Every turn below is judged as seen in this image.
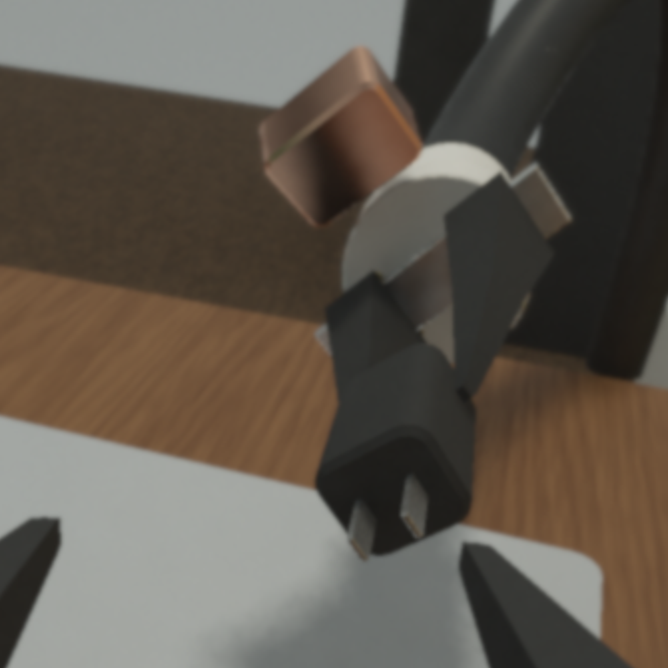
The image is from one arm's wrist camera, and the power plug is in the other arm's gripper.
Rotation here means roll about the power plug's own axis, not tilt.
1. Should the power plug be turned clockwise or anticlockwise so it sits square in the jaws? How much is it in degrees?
Anticlockwise, 6 deg
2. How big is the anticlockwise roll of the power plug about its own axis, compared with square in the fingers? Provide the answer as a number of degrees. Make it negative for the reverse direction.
-6
